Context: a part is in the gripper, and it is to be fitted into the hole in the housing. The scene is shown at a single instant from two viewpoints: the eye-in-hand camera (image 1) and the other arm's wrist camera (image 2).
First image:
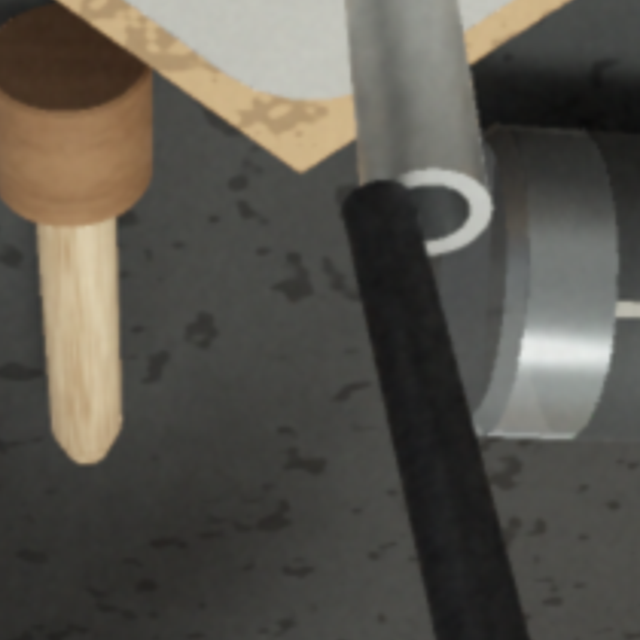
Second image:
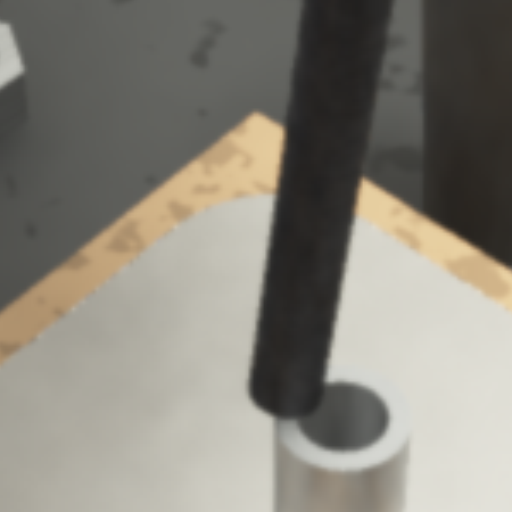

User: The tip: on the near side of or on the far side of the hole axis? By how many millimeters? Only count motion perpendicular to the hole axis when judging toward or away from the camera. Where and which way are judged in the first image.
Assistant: Near side, 2.3 mm

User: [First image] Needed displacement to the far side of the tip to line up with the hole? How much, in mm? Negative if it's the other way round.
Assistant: 2.3
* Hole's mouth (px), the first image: [427, 213]
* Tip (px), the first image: [376, 201]
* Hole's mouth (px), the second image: [343, 416]
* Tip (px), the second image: [284, 395]
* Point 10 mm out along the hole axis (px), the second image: [347, 305]
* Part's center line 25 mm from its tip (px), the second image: [335, 82]
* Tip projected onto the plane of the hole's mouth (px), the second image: [284, 399]
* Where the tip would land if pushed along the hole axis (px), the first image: [376, 197]
